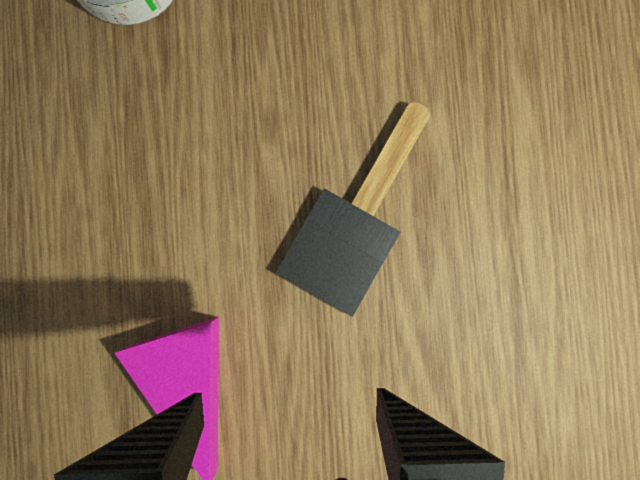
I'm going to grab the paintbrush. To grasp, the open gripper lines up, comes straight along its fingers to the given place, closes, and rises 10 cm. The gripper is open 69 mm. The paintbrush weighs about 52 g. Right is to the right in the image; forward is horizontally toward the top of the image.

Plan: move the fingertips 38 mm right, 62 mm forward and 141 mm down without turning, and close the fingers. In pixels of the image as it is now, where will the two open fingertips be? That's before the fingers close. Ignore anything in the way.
[304, 252] and [397, 250]

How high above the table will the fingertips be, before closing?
7 mm

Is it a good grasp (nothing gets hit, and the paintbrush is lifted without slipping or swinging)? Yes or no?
No

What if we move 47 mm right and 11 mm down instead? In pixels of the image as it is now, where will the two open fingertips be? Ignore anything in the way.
[321, 398] and [482, 394]

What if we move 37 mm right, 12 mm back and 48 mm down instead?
[299, 398] and [433, 395]

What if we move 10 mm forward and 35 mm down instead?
[221, 361] and [365, 358]

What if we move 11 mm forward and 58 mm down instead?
[231, 347] and [359, 344]

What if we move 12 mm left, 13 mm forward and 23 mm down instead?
[189, 361] and [341, 357]

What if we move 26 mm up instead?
[183, 436] and [387, 431]

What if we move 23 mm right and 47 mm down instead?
[271, 375] and [407, 371]

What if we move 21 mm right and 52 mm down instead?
[270, 372] and [402, 369]
